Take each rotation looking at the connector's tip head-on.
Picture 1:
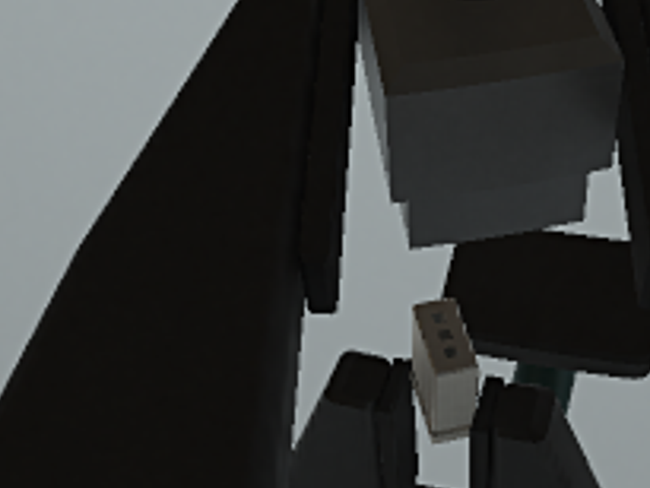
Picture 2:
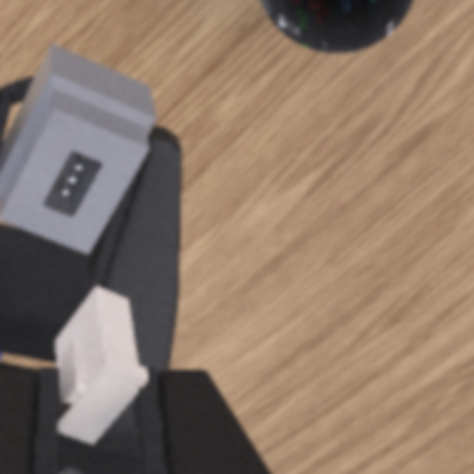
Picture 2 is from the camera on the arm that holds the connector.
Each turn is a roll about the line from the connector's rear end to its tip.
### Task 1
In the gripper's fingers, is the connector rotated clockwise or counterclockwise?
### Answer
Counterclockwise
